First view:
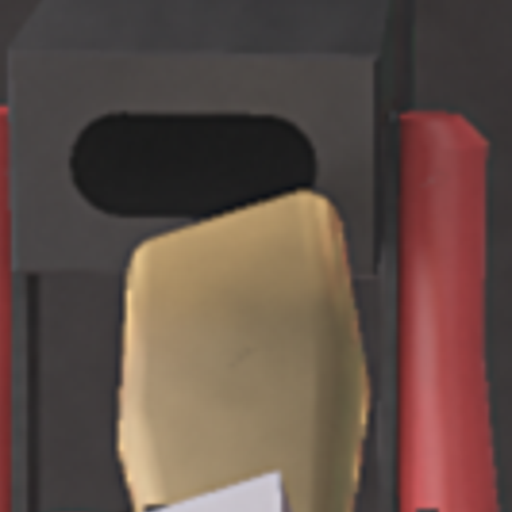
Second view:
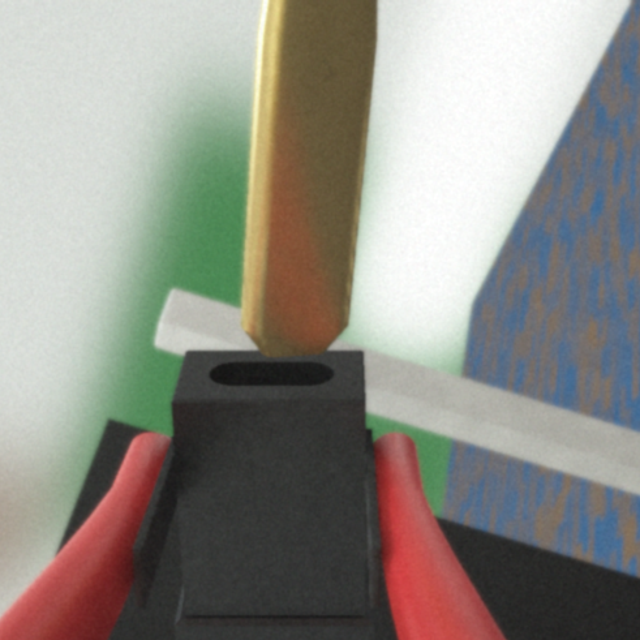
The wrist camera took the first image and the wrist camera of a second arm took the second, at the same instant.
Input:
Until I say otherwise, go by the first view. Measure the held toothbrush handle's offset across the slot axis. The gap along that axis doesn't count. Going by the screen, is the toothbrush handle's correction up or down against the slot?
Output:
The correction is up on the screen.
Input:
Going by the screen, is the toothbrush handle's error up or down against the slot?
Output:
The error is down on the screen.
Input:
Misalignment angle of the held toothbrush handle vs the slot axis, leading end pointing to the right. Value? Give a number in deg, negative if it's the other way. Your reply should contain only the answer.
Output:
-5
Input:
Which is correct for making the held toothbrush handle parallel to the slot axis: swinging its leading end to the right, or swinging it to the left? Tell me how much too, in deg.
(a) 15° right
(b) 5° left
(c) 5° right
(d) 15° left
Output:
c
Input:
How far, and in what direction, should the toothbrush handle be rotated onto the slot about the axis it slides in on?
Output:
18 degrees clockwise
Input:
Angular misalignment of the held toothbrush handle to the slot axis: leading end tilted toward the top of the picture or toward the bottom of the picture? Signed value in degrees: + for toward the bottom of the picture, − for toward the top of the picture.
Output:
0
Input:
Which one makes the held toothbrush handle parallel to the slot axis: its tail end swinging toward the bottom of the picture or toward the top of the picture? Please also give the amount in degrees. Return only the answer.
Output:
0°
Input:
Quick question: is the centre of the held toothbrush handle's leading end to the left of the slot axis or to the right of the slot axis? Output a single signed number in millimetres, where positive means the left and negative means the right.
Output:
-3
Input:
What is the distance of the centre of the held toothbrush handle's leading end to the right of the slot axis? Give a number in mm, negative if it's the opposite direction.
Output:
3
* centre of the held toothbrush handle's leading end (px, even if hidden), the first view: [234, 236]
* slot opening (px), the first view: [193, 166]
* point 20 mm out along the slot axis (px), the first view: [167, 233]
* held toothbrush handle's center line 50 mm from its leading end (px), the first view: [246, 454]
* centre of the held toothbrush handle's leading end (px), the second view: [293, 350]
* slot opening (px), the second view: [271, 373]
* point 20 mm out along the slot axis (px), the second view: [268, 240]
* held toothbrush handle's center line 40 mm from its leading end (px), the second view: [316, 57]
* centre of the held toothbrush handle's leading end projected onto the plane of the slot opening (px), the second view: [293, 385]
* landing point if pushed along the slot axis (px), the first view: [239, 218]
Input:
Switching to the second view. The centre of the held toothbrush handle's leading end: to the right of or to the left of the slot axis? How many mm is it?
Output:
right, 3 mm
